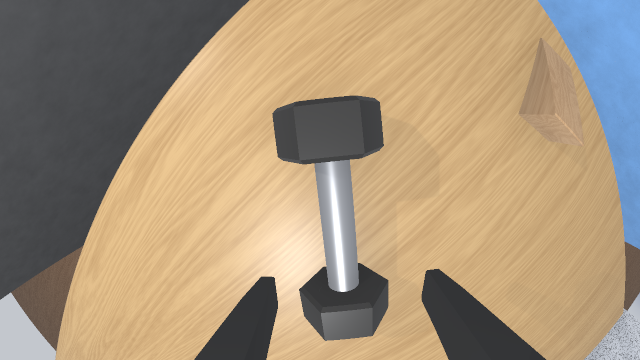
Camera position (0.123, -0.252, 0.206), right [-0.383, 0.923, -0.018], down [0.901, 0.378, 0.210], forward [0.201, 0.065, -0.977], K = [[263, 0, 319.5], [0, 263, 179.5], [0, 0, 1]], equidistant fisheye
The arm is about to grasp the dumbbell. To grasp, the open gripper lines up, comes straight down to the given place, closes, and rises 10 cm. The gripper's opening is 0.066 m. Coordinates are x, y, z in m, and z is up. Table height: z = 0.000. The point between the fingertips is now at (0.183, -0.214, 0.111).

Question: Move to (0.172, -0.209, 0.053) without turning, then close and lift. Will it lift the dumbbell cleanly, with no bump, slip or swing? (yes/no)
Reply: no
